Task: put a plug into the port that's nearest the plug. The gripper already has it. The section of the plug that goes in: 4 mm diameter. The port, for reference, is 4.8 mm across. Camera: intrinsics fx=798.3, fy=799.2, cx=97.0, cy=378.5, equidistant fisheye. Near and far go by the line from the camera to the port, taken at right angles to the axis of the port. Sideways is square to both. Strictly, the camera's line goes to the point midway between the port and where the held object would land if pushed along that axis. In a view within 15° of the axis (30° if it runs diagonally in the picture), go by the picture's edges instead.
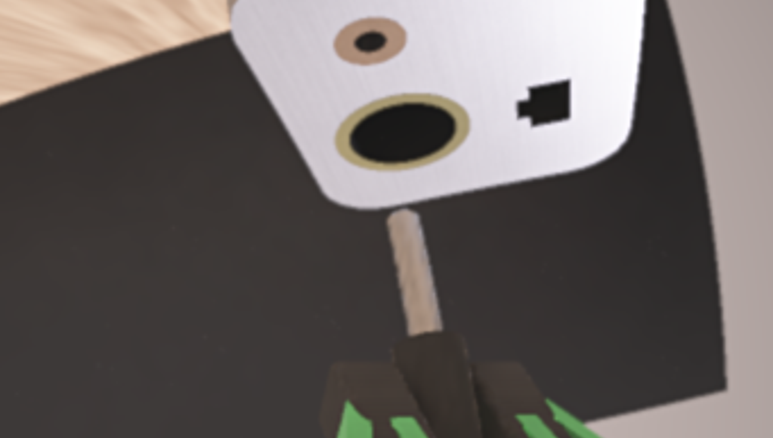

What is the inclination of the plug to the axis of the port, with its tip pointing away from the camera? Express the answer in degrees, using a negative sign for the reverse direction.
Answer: +5
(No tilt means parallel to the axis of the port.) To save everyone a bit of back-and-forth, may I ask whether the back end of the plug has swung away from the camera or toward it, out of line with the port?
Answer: Toward
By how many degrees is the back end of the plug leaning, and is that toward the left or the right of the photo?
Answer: 2°, toward the right.
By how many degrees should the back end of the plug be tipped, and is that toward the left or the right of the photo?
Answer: 2°, toward the left.
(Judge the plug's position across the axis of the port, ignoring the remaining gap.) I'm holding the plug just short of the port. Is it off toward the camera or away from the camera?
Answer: It's off away from the camera.
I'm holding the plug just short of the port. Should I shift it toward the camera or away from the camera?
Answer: I should shift it toward the camera.
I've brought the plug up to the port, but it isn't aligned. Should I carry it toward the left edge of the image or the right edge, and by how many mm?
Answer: The right edge, 0.9 mm
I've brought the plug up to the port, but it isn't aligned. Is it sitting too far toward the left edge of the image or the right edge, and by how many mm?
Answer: The left edge, 0.9 mm
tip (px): (402, 216)
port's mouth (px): (370, 41)
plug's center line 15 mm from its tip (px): (423, 323)
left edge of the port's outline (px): (353, 45)
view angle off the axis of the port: 51°
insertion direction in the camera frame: [-0.01, -0.96, 0.29]
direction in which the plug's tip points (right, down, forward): [0.00, -0.93, 0.38]
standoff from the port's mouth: 25.7 mm
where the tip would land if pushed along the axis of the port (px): (368, 57)
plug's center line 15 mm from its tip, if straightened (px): (420, 328)
